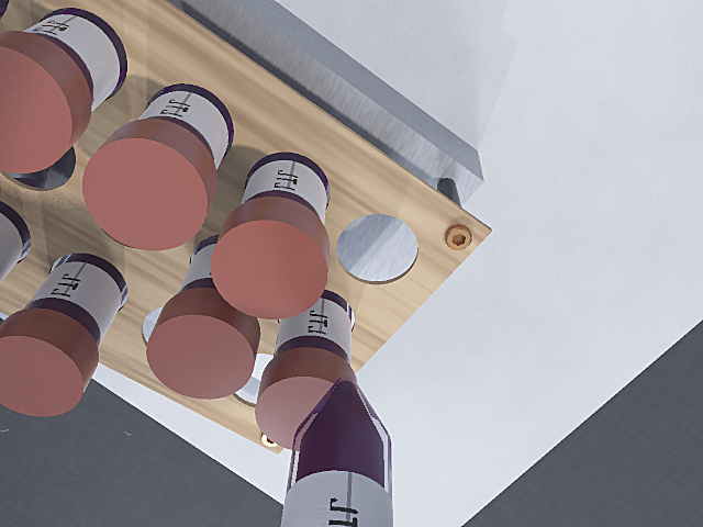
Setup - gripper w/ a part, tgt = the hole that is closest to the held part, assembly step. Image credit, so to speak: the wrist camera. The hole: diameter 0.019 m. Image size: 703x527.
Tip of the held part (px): (346, 385)
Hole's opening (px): (377, 250)
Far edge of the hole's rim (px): (376, 284)
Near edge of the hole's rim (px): (377, 214)
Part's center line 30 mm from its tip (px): (338, 510)
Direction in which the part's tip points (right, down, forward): [0.04, -0.53, 0.85]
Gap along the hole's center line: 34.0 mm
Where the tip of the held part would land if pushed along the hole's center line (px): (349, 290)
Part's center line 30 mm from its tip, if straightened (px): (341, 509)
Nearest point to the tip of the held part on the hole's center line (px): (379, 340)
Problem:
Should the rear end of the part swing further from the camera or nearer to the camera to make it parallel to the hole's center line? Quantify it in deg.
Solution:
Nearer, 1°
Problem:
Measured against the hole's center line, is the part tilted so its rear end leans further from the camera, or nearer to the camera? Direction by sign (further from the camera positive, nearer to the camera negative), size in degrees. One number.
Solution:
1
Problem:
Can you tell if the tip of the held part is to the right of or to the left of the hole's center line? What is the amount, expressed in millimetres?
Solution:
Left, 6.4 mm
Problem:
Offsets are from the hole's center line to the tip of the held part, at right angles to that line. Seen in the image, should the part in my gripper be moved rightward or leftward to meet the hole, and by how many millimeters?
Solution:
Rightward, 6.4 mm
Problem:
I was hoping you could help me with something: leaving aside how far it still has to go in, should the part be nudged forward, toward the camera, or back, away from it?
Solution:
forward
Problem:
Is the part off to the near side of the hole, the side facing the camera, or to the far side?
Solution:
far
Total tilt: 1°
